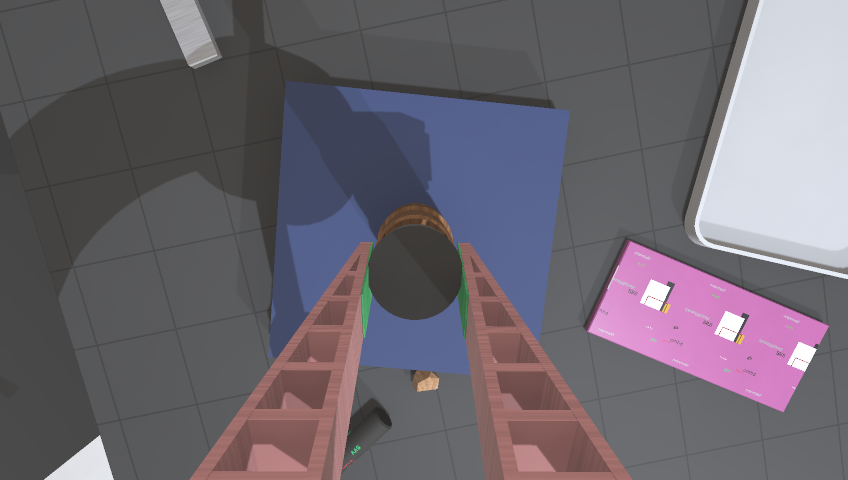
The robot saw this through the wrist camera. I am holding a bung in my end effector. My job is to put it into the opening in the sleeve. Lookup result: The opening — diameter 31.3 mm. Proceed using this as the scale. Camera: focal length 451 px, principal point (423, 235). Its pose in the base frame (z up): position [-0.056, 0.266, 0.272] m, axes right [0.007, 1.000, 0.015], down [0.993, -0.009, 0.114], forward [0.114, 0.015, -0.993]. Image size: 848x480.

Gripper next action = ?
It's lined up and straight, so guide it straight in.
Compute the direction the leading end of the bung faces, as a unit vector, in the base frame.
[0.00, 0.00, -1.00]
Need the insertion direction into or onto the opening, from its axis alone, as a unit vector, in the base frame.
[0.00, 0.00, -1.00]
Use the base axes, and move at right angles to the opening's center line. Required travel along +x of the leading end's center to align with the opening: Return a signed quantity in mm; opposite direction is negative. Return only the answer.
-0.3
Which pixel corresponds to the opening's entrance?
(415, 255)
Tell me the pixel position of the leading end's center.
(415, 256)
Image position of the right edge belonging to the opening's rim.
(452, 255)
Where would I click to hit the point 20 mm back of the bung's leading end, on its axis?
(415, 264)
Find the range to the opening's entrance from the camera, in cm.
18.9 cm
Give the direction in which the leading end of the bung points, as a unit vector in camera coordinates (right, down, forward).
[-0.01, -0.11, 0.99]
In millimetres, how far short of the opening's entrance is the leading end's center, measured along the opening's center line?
Unclear from nearly end-on: roughly 0 to 14 mm. A look from the side would settle it.
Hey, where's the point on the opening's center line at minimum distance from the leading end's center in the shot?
(415, 255)
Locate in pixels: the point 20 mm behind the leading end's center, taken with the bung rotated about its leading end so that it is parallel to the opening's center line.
(415, 264)
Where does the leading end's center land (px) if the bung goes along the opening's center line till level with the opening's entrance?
(415, 256)
